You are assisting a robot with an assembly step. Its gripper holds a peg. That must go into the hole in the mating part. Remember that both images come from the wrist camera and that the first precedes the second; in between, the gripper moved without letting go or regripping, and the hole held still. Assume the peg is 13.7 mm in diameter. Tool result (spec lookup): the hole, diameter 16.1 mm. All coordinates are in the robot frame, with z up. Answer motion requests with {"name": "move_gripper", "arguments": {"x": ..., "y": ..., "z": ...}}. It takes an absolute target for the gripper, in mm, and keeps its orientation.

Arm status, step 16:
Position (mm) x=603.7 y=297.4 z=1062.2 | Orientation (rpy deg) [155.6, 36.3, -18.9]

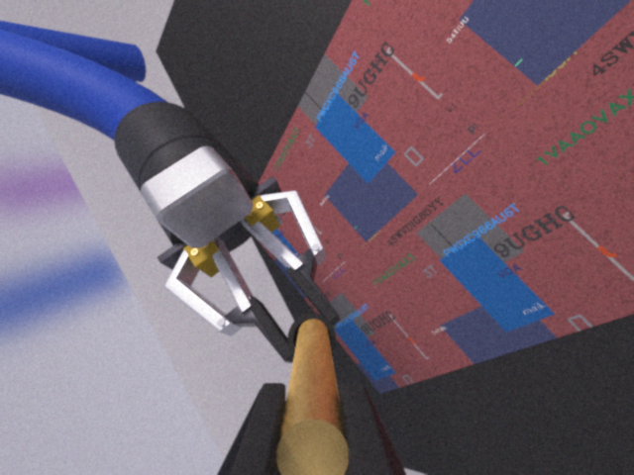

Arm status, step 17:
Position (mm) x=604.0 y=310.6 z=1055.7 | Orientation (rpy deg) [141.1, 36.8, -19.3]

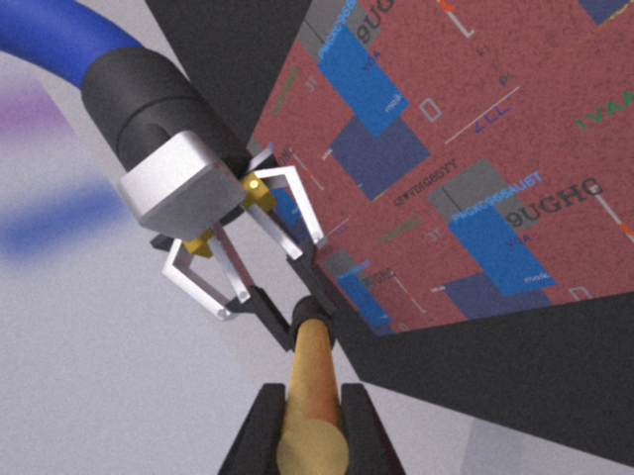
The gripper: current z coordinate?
1055.7
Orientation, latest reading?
[141.1, 36.8, -19.3]
